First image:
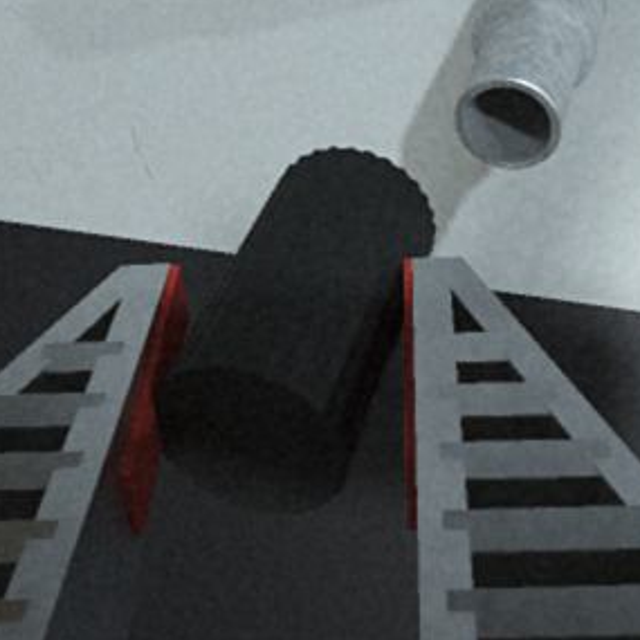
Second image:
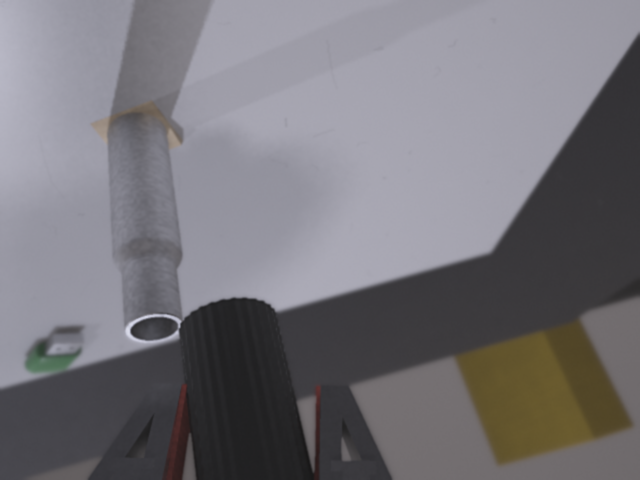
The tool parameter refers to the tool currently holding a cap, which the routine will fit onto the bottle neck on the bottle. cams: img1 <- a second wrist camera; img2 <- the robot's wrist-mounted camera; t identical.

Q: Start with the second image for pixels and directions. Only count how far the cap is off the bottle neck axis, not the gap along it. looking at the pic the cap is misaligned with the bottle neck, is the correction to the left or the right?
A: to the left
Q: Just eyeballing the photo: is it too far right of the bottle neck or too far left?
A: It's too far right.
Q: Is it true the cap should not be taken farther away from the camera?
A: No
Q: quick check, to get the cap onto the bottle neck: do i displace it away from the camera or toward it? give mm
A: away from the camera, 10.1 mm
